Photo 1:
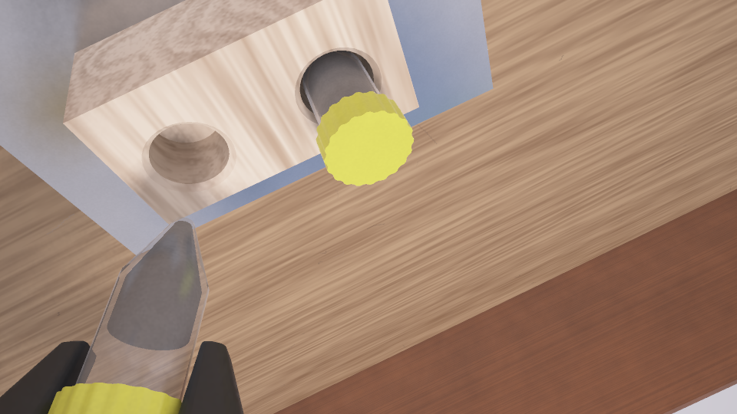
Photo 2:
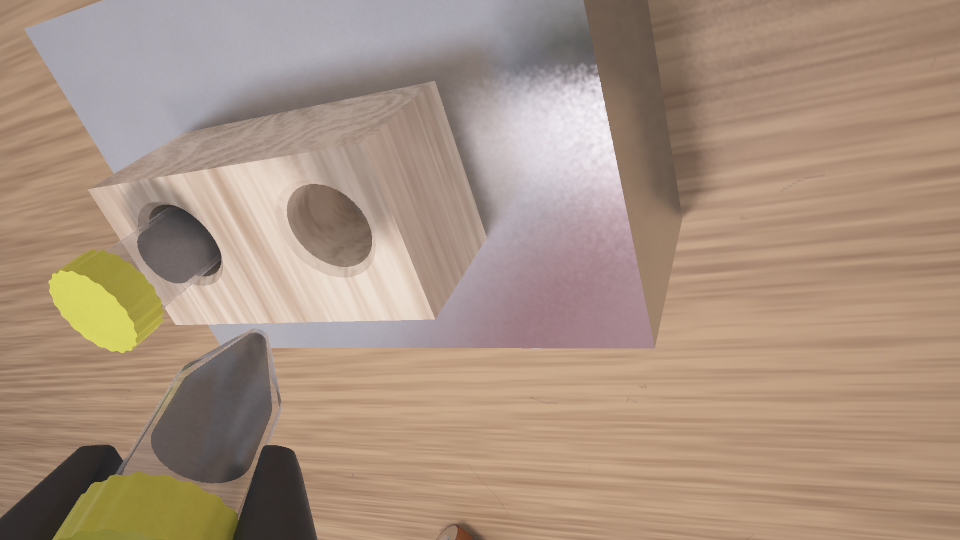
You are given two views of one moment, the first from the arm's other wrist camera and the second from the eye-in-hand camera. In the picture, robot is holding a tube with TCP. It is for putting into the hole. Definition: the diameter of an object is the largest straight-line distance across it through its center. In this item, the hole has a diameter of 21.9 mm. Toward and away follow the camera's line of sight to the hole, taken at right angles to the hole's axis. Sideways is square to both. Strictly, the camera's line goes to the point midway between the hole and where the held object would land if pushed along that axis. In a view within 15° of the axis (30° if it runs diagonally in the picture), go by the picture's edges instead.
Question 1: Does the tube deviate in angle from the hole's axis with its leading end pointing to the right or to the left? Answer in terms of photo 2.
Left
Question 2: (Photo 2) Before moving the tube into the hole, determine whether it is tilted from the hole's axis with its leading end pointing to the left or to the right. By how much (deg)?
Left, 11°
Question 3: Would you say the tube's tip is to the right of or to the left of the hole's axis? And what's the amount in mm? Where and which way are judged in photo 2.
Right, 5.3 mm
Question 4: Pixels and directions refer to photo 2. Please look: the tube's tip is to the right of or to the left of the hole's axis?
Right
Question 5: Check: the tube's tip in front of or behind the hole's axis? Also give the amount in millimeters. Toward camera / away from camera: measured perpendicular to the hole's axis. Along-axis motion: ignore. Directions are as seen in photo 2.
Behind, 2.7 mm
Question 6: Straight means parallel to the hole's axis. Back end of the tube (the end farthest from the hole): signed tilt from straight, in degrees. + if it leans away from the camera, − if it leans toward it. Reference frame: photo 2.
-16°
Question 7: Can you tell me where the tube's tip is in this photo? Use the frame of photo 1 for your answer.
x=184, y=223
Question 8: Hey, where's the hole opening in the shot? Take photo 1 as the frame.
x=190, y=159
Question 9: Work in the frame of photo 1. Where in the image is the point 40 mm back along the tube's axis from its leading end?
x=130, y=392
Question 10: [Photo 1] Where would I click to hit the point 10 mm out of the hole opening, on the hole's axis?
x=193, y=181
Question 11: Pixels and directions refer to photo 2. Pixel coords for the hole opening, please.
x=324, y=231
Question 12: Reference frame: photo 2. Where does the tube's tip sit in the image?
x=257, y=337
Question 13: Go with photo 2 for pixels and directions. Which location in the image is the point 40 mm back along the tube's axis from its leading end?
x=171, y=513
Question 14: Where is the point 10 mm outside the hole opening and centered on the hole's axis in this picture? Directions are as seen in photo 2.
x=300, y=255
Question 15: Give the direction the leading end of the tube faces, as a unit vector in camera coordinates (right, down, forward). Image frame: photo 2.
[0.02, -0.54, 0.84]
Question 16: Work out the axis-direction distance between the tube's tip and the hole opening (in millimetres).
30.4 mm
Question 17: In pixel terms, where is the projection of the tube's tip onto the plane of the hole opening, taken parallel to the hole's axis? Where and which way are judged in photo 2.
x=336, y=253
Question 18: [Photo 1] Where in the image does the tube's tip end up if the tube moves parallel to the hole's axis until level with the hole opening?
x=177, y=145
